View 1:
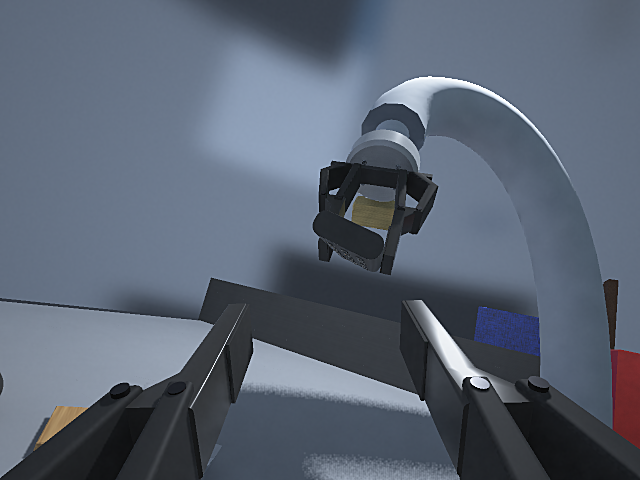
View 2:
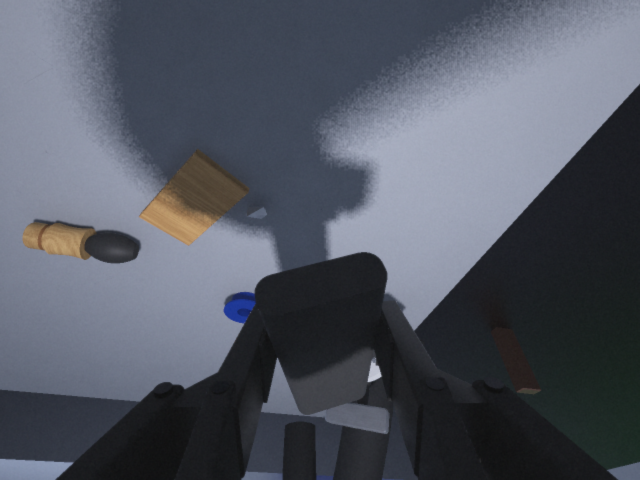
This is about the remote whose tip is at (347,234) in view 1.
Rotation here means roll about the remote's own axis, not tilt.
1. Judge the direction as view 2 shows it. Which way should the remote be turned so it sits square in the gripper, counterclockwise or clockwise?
Clockwise
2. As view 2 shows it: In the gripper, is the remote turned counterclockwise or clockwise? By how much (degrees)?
15° counterclockwise
